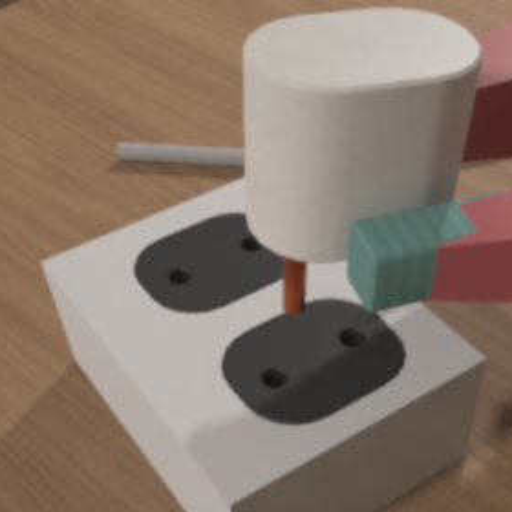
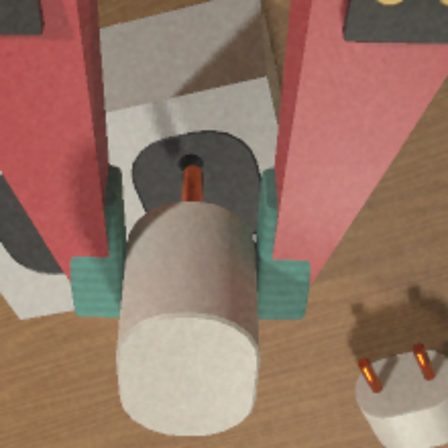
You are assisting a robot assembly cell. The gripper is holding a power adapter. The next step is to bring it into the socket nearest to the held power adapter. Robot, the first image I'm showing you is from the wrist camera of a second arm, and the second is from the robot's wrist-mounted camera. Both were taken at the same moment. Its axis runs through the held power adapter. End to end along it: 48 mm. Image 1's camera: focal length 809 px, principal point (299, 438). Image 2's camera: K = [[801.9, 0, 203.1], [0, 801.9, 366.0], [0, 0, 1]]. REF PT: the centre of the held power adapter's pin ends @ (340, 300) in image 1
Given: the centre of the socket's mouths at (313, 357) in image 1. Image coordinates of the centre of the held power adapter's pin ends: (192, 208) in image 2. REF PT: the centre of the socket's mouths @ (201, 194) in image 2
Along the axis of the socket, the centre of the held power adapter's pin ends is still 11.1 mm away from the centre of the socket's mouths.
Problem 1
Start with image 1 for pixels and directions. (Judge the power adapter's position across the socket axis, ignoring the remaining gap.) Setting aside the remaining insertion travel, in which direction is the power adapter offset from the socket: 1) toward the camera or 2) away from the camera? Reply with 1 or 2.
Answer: 2

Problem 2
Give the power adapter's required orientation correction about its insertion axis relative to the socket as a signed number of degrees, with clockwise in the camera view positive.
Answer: -16°

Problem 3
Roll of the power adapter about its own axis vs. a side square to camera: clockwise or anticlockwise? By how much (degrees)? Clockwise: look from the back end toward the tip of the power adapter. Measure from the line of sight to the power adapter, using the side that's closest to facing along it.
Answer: Anticlockwise, 24 degrees

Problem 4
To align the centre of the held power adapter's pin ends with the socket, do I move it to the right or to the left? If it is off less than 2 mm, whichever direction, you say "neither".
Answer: Left

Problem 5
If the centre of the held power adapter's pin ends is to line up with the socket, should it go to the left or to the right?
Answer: Left

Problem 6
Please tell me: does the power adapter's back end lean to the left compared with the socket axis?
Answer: No

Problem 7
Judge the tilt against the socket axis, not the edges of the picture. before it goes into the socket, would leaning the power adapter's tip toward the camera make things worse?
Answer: yes

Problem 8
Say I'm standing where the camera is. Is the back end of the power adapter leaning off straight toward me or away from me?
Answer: Away
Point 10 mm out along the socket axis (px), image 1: (313, 320)
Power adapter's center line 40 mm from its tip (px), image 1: (359, 97)
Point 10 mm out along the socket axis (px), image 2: (202, 225)
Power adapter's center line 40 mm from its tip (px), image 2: (188, 348)
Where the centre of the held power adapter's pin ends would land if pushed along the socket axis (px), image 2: (192, 173)
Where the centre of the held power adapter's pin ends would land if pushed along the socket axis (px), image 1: (339, 341)

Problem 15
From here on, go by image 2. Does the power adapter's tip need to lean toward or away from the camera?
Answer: It needs to lean toward the camera.

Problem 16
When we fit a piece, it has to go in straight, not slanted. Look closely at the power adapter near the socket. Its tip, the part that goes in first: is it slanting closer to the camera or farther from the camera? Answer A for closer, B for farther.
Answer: B
